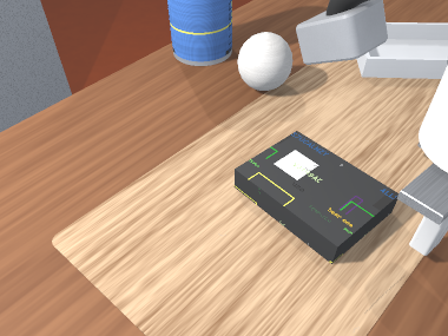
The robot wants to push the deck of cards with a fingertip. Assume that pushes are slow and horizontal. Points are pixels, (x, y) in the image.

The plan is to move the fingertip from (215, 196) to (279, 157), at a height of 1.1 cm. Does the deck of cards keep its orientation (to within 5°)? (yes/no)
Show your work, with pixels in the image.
In the image, it goes mostly right.
The center of mass is at (312, 190).
The push's line passes above the center of mass.
Pushing right, above the center of mass, turns it clockwise.
Answer: no
